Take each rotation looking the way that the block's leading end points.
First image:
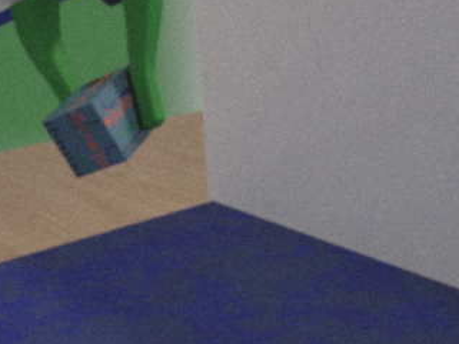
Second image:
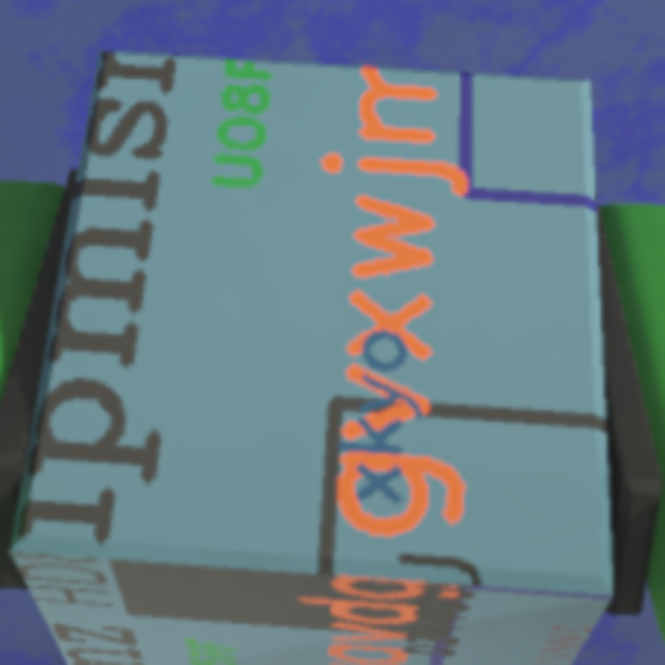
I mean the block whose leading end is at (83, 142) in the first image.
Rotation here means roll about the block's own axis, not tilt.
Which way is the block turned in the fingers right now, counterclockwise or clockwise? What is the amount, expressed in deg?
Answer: clockwise, 2°
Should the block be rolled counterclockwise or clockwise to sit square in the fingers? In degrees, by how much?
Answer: counterclockwise, 2°
